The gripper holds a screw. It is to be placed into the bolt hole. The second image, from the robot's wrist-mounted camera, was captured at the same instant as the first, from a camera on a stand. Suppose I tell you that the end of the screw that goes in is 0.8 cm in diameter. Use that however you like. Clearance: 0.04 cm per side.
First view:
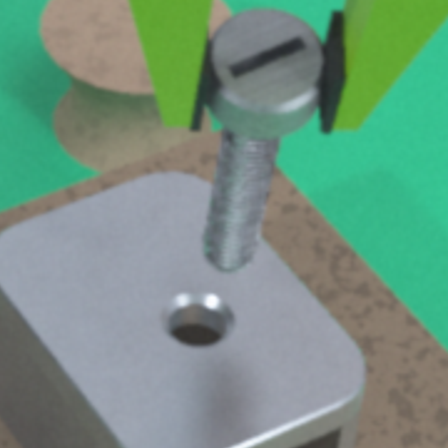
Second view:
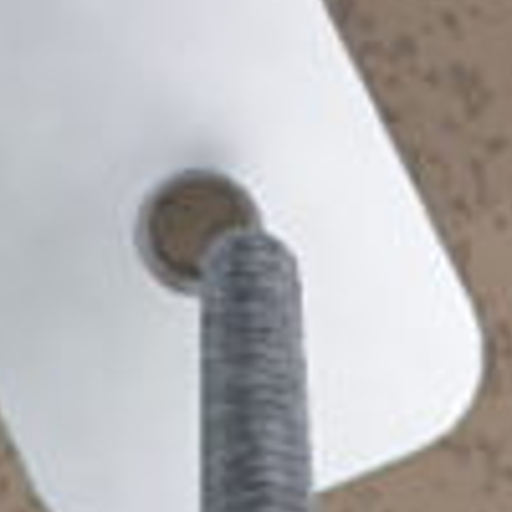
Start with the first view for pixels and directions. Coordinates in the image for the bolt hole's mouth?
(197, 320)

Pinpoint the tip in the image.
(228, 250)

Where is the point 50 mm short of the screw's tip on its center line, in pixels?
(263, 75)

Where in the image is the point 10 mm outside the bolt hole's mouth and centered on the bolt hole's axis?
(202, 272)

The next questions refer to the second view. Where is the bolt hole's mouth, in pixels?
(199, 233)

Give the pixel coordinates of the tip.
(250, 268)

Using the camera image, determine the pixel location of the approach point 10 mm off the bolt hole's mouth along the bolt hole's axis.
(201, 271)

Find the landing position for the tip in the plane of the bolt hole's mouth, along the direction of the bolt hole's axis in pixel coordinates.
(243, 219)

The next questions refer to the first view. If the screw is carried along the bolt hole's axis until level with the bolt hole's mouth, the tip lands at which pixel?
(221, 312)

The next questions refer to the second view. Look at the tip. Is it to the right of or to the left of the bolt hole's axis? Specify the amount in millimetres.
right, 3.8 mm

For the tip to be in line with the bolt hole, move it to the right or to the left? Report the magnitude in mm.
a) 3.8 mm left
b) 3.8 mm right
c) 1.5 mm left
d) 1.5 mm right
a

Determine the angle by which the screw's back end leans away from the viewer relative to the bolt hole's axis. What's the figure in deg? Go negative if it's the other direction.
19

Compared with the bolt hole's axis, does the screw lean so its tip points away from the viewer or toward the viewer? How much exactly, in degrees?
toward, 19 deg

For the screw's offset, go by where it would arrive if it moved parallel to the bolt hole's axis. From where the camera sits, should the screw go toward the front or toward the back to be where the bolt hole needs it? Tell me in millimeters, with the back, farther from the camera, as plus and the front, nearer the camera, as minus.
+0.9 mm

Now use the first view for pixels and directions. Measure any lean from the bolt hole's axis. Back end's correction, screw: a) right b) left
b

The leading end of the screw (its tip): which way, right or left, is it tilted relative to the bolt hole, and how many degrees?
Left, 2°
